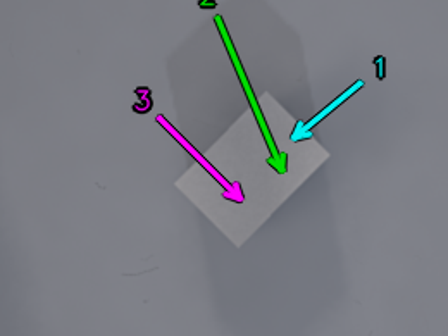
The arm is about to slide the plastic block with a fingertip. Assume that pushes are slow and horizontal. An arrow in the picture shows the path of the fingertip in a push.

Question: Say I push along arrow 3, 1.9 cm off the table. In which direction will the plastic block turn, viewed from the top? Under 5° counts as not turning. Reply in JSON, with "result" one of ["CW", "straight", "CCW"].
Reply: {"result": "CCW"}
